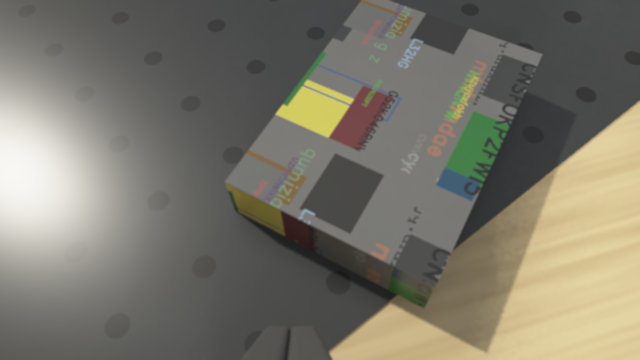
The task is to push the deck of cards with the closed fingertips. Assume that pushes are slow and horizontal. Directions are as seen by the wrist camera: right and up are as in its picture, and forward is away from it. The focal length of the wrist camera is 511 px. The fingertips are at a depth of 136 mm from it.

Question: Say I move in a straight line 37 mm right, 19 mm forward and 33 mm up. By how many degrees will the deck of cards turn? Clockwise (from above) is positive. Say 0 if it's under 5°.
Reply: -16

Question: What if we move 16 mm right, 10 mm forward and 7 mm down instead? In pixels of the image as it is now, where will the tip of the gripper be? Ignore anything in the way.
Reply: [349, 358]
